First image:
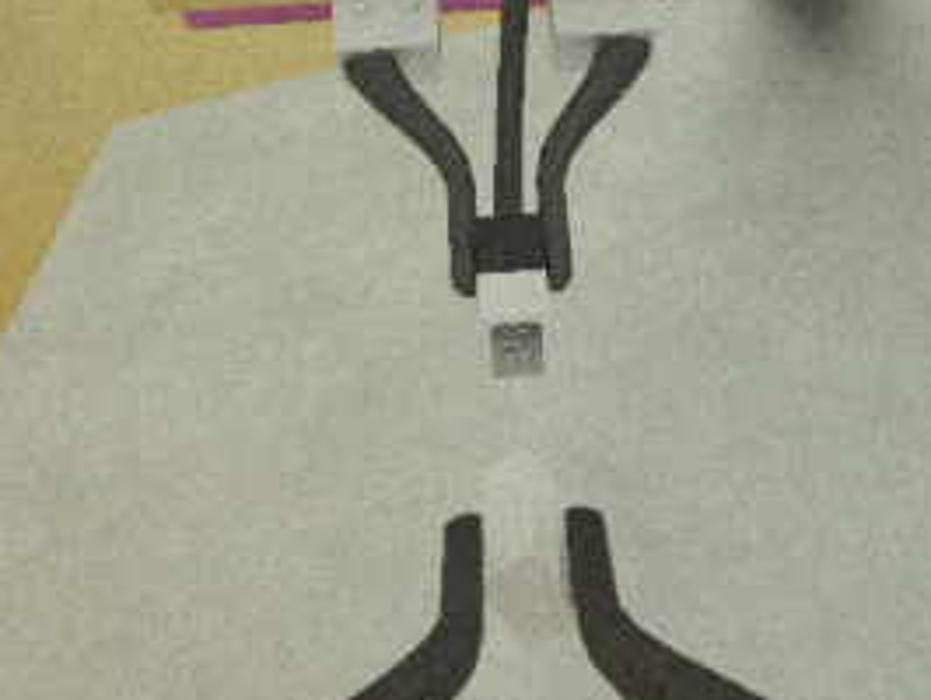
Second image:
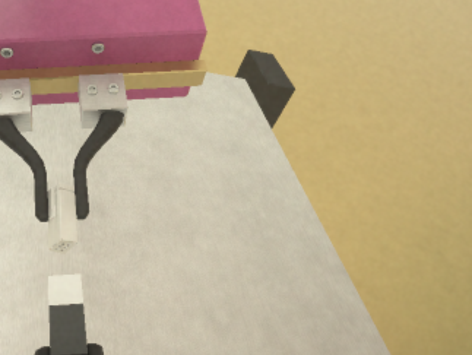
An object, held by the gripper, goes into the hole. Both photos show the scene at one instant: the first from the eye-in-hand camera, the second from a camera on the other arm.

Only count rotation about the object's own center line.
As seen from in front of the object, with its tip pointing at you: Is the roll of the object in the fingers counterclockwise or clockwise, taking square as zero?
Clockwise

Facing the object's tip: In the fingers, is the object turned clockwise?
Yes

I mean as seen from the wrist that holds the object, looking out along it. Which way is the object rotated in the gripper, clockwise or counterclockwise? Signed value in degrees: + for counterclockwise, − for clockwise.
31

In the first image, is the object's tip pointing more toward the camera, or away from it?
Away
